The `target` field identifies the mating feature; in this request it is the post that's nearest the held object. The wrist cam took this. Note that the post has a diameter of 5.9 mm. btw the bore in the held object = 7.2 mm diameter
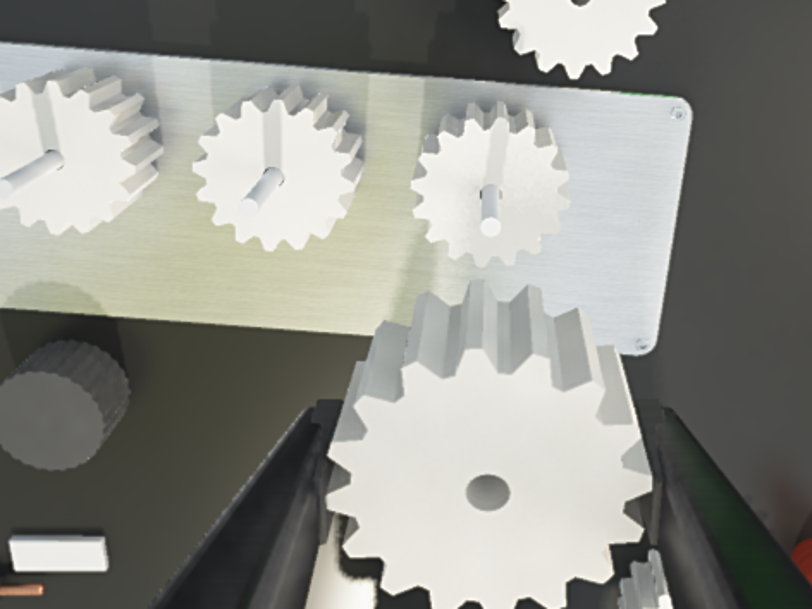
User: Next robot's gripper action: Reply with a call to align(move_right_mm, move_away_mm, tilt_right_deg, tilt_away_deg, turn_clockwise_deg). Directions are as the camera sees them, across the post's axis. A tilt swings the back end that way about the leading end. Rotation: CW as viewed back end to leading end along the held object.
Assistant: align(0.3, -0.1, 1, 0, 0)
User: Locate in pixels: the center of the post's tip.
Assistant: [490, 227]
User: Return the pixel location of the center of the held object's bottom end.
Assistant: [489, 405]
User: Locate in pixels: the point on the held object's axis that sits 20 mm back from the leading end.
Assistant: [488, 483]
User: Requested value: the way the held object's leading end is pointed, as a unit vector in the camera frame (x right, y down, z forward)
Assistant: [0.01, -0.27, 0.96]
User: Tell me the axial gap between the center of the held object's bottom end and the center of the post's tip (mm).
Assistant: 83.7 mm
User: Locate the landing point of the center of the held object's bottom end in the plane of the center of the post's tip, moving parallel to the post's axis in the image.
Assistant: [489, 227]
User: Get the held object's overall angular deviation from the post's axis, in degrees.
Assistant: 1 deg
